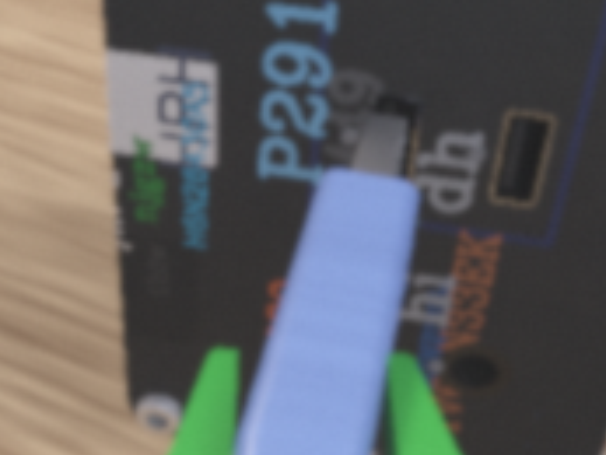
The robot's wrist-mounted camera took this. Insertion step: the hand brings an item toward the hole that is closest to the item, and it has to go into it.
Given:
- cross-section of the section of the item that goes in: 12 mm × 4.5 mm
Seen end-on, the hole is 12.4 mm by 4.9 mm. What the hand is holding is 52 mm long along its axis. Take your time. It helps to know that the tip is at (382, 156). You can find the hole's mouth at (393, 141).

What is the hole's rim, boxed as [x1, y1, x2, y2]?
[367, 94, 420, 186]

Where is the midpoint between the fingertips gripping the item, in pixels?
(310, 368)

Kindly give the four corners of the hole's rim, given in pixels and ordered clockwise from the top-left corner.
(377, 94), (420, 100), (407, 186), (367, 180)

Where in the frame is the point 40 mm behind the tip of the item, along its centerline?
(312, 432)

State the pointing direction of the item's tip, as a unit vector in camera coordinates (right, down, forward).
[0.23, -0.61, 0.76]

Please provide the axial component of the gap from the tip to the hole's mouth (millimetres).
3 mm

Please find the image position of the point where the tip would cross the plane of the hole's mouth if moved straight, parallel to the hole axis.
(385, 142)

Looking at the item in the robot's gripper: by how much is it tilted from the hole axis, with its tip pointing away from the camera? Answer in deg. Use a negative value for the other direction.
-4

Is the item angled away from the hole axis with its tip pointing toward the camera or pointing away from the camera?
toward

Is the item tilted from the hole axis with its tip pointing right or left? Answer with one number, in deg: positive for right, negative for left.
2

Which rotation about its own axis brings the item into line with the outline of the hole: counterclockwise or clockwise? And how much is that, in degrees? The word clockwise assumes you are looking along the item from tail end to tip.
0°

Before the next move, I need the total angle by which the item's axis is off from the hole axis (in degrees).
4°
